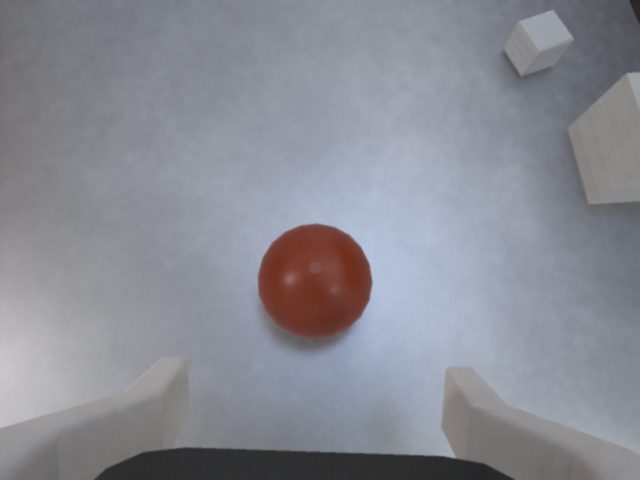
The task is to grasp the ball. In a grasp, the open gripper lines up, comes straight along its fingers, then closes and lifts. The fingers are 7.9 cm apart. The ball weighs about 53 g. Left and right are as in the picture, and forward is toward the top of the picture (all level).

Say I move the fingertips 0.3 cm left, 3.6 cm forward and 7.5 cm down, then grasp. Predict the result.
It's held firmly, and lifts cleanly.

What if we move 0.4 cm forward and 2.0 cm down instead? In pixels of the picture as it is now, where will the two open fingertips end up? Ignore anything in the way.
[206, 375] and [425, 383]

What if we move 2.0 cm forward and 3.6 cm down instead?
[220, 333] and [412, 339]
